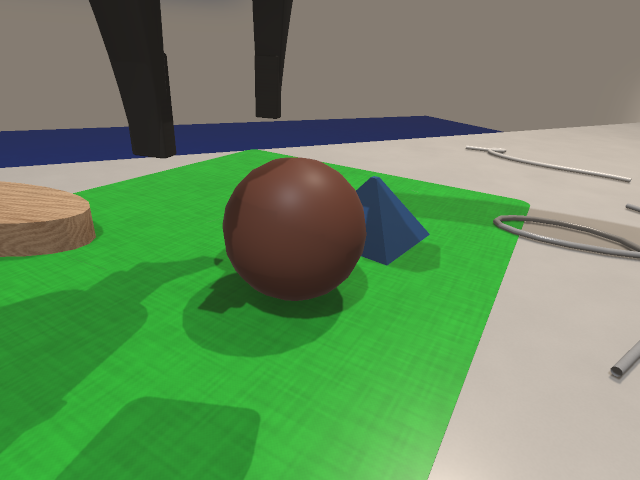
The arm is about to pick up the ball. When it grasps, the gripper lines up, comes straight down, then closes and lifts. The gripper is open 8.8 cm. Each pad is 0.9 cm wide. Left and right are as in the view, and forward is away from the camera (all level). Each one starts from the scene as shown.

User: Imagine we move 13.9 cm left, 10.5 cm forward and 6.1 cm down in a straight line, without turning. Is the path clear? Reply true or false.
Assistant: false

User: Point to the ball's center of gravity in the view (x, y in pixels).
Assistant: (295, 229)

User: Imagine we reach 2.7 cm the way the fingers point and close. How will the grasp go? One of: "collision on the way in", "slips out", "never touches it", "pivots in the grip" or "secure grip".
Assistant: slips out

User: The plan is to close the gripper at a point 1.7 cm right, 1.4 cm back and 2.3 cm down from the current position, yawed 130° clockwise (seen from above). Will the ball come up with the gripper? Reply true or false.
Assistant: false

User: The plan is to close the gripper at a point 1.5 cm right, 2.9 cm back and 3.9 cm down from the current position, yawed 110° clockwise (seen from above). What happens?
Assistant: It slips out as the fingers close.

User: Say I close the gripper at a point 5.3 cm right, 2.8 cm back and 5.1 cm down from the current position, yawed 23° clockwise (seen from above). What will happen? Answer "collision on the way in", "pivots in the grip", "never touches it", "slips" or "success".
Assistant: slips

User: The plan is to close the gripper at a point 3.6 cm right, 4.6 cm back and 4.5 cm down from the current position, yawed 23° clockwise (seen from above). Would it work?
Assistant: No.

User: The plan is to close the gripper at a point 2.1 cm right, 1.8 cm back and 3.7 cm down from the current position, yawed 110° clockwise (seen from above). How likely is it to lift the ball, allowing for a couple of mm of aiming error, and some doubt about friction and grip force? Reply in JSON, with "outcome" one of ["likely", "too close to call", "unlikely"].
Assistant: {"outcome": "likely"}
